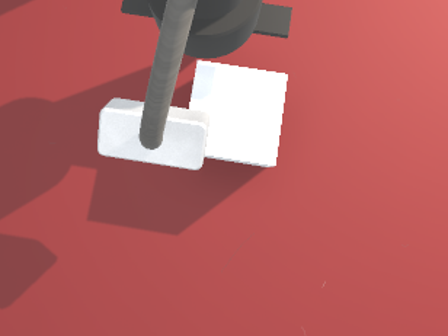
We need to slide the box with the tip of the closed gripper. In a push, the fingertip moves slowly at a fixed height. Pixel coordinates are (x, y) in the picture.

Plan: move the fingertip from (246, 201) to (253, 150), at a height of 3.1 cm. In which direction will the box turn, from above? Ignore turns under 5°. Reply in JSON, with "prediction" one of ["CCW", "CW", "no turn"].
{"prediction": "CCW"}

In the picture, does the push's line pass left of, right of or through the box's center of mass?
Right of it

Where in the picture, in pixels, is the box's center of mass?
(234, 116)

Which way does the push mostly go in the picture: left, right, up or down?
up
